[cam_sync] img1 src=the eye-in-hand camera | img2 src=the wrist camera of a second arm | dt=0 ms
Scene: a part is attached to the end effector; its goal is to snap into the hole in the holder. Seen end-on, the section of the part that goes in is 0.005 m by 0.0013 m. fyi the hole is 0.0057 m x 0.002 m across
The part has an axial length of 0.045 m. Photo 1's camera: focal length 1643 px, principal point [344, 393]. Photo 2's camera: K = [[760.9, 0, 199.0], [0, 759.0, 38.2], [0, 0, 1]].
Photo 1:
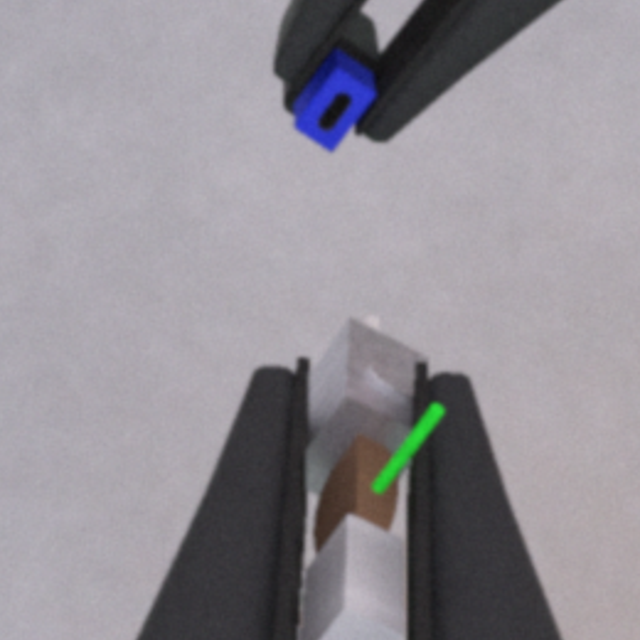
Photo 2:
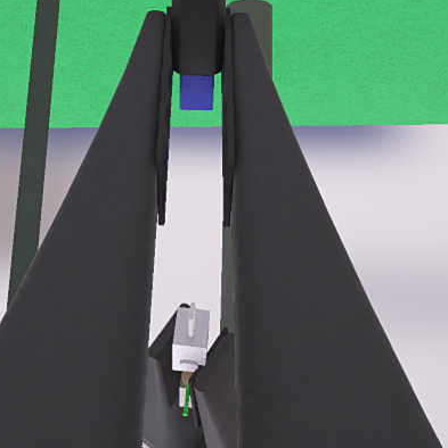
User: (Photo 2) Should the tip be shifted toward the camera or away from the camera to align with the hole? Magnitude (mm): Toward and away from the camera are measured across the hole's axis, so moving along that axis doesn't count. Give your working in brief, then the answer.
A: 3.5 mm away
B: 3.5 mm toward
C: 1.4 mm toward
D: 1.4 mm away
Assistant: Photo 2: tip at [192, 311], hole at [196, 95]
Photo 1: tip at [361, 333], hole at [334, 111]
Let g be the gap along the axis, d the offset away from photo 2's camera, and s the offset to the right in photo 2
s ≈ 0.1 mm
In photo 2 it looks 53.5 mm out along the axis: 0.78 g - 0.63 d = 53.5
In photo 1 it looks 21.3 mm out along the axis: 0.33 g + 0.73 d + 0.6 s = 21.3
Solving: g = 67.5 mm, d = -1.4 mm
Answer: D
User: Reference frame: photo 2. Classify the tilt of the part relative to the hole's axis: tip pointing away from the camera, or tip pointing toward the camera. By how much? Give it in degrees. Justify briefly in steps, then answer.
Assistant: Tip at [192, 311]
30 mm back along its center line: [190, 369]
If it were straight, that would be at [190, 379]
The difference has a component of 9.9 px away from the camera
At about 3.42 px/mm, that's 9.9 / 3.42 = 2.9 mm
Its rear end leans asin(2.9 / 30) = 6° that way, so its tip points toward the camera
Answer: 6° toward
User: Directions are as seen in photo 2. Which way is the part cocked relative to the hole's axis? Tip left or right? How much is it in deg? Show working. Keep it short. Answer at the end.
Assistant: Tip at [192, 311]
30 mm back along its center line: [190, 369]
If it were straight, that would be at [190, 379]
The difference has a component of 0.3 px left
At about 3.68 px/mm, that's 0.3 / 3.68 = 0.1 mm
Its rear end leans asin(0.1 / 30) = 0° that way
Answer: 0°
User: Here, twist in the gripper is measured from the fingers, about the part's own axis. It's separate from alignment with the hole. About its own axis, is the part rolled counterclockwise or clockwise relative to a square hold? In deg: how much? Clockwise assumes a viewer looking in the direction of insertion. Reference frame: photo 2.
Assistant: 29° clockwise
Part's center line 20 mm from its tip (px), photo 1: [357, 453]
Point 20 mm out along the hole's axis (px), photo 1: [338, 166]
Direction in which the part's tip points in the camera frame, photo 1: [0.03, -0.55, 0.83]
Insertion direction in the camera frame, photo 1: [-0.03, -0.48, 0.87]
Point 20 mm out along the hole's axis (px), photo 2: [195, 167]
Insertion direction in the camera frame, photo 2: [0.02, -0.82, -0.57]
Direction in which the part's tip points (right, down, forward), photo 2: [0.02, -0.76, -0.65]
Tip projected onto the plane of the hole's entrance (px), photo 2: [196, 99]
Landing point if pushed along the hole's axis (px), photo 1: [341, 103]
